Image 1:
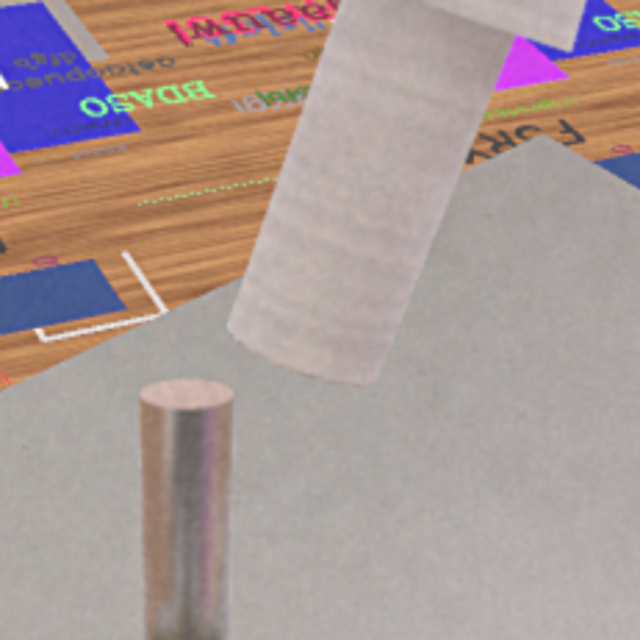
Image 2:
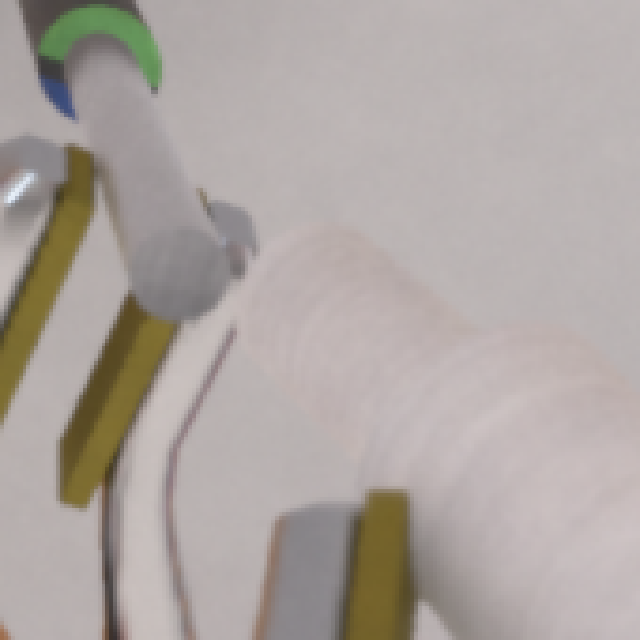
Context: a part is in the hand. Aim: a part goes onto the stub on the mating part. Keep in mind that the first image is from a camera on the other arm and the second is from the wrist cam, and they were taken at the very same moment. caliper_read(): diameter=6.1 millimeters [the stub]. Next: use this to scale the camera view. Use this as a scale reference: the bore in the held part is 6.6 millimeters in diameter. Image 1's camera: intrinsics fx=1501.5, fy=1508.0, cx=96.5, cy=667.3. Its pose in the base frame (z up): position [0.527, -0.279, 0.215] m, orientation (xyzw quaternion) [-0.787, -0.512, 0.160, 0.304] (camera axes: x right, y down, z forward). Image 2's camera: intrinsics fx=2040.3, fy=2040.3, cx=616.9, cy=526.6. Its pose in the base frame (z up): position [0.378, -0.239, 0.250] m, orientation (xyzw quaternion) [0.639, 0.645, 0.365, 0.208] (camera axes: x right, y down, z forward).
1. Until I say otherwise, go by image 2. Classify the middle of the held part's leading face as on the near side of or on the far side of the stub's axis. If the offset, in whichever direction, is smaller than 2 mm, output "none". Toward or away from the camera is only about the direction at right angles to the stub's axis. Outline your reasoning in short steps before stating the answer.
Image 2: leading end at (309, 297), stub at (179, 274)
Image 1: leading end at (300, 354), stub at (187, 393)
Let g be the gap along the axis, d the offset away from image 2's camera, and s the offset to the right in image 2
s ≈ 6.6 mm
In image 2 it looks 3.9 mm out along the axis: 0.33 g + 0.94 d - 0.07 s = 3.9
In image 1 it looks 2.4 mm out along the axis: 0.95 g - 0.2 d + 0.22 s = 2.4
Solving: g = 1.8 mm, d = 4.0 mm
Final answer: far side

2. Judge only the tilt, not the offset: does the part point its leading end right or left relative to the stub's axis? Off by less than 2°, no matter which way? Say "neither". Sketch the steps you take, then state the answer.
Leading end at (309, 297)
30 mm back along its center line: (575, 537)
If it were straight, that would be at (417, 496)
The difference has a component of 132.4 px right
At about 19.87 px/mm, that's 132.4 / 19.87 = 6.7 mm
Its tail end leans asin(6.7 / 30) = 13° that way, so its leading end points left
Final answer: left

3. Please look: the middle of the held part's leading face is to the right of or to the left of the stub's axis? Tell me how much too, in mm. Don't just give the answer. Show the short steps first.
Leading end at (309, 297), stub at (179, 274)
Gap along the axis ≈ 1.9 mm
Pushed straight on, it lands at (304, 287)
Its miss has a component of 107.2 px right
Scale that way ≈ 16.35 px/mm
Offset = 107.2 / 16.35 = 6.6 mm
Final answer: right, 6.6 mm

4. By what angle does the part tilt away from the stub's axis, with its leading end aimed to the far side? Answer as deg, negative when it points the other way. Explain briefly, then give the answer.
Leading end at (309, 297)
30 mm back along its center line: (575, 537)
If it were straight, that would be at (417, 496)
The difference has a component of 117.8 px to the far side
At about 17.4 px/mm, that's 117.8 / 17.4 = 6.8 mm
Its tail end leans asin(6.8 / 30) = 13° that way, so its leading end points to the near side
Final answer: -13
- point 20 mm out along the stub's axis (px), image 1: (188, 60)
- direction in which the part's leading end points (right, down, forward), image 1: [-0.29, 0.84, 0.45]
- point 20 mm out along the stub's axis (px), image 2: (226, 395)
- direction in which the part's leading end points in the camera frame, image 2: [-0.56, -0.49, 0.67]
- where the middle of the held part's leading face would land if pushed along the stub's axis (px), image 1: (299, 382)
